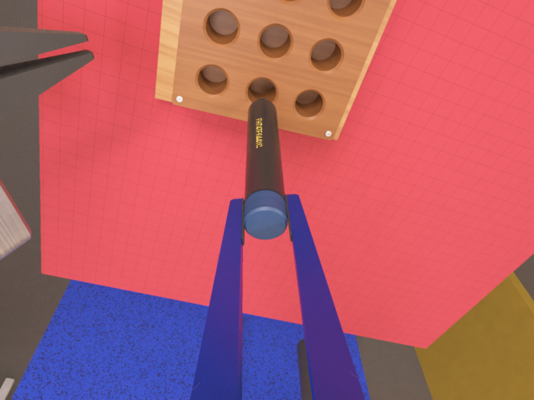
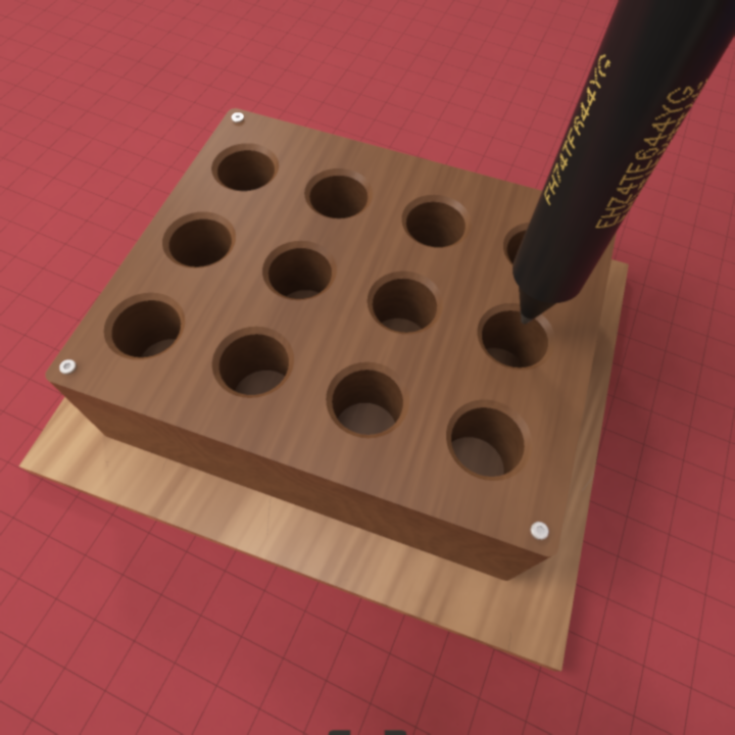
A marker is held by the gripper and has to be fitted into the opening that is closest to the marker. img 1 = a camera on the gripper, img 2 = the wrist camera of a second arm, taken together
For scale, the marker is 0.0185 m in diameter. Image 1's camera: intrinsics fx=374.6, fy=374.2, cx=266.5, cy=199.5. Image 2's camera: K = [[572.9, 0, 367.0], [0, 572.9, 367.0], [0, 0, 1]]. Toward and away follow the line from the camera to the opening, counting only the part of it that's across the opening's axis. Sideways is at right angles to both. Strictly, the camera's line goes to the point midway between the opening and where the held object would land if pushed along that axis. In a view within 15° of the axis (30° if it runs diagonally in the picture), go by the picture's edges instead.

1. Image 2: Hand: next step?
It's lined up and straight, so push it straight in.

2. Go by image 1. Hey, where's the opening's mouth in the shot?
(261, 93)

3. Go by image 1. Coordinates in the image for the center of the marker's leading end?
(262, 98)

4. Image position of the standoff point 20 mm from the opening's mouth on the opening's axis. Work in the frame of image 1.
(262, 105)

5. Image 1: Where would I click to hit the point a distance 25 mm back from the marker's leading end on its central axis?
(262, 114)

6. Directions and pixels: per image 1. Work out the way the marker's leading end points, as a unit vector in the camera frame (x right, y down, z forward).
[-0.02, -0.61, 0.79]

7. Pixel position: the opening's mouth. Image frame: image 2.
(516, 335)

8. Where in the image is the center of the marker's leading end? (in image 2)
(524, 321)

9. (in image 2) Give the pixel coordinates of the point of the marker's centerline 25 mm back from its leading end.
(550, 268)

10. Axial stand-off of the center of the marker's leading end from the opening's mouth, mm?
7.9 mm

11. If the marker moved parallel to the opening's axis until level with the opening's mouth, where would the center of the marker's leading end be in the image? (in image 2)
(517, 335)

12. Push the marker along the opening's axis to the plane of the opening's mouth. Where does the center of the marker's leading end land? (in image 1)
(261, 94)

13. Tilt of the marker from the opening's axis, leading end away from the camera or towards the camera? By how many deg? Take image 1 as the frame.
0.2° away
